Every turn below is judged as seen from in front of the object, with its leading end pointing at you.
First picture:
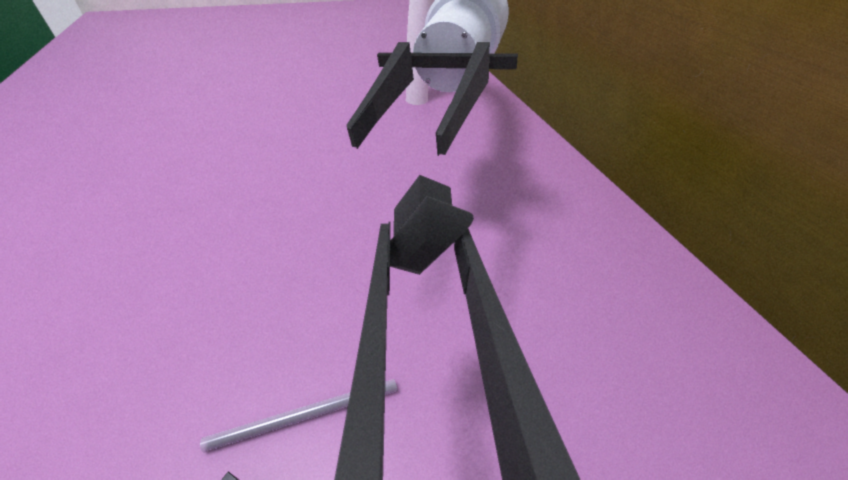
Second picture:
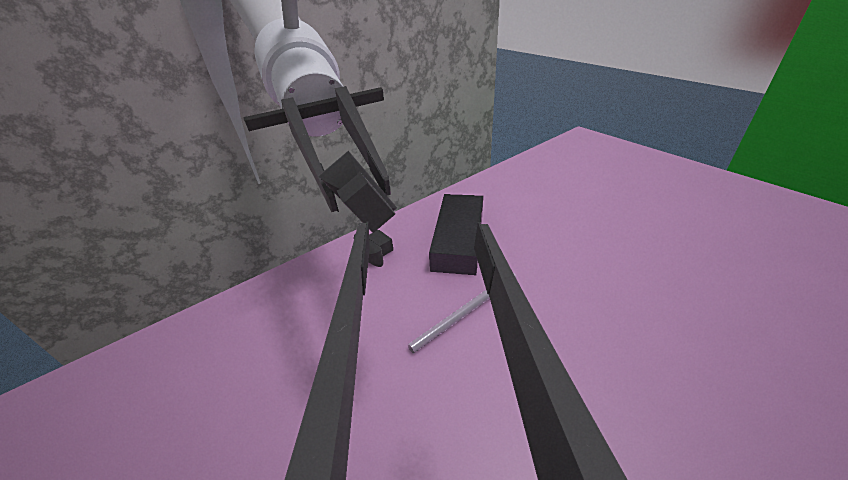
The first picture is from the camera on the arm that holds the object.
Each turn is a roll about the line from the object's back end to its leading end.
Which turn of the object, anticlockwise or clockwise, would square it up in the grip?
clockwise
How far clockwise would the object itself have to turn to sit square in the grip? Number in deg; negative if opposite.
26
